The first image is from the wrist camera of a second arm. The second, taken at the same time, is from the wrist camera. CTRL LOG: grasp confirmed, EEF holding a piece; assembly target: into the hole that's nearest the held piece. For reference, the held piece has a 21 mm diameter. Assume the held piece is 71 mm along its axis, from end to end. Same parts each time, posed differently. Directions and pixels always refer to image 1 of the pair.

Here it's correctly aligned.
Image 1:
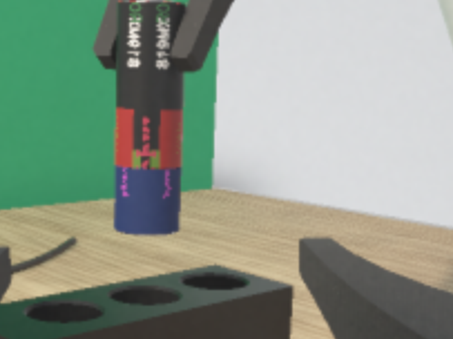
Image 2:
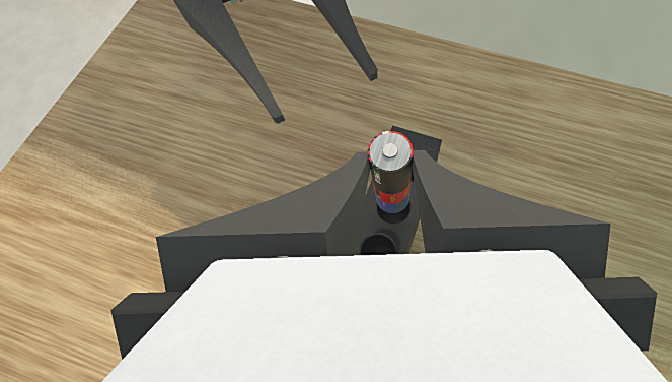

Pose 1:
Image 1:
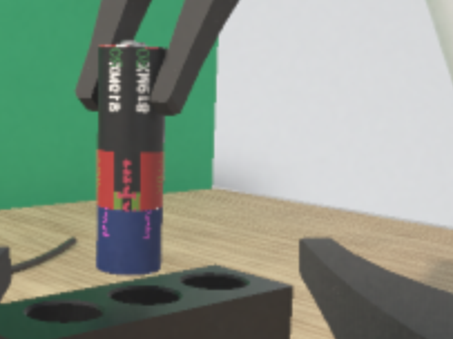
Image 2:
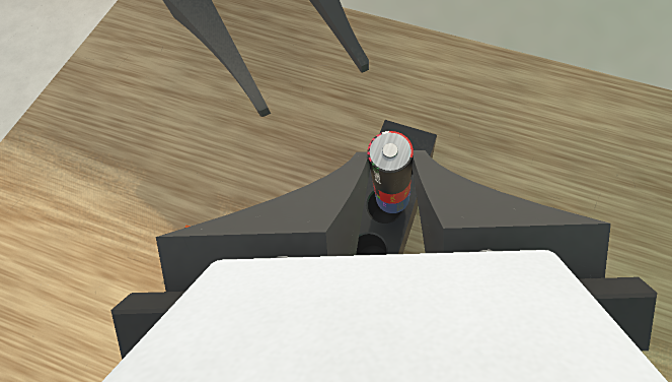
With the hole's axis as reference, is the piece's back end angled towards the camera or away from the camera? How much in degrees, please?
0°

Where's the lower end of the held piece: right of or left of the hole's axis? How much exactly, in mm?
Left, 6 mm

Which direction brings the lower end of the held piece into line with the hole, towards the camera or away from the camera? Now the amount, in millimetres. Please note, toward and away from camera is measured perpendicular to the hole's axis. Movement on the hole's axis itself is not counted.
Towards, 1 mm
